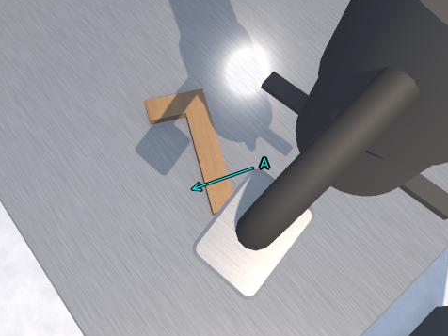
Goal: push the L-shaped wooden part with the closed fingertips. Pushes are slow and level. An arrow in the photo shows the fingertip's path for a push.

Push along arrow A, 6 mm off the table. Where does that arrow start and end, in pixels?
From (252, 168) to (192, 189)

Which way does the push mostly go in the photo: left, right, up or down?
left

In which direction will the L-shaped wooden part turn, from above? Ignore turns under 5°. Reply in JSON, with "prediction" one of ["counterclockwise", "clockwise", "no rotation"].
{"prediction": "clockwise"}
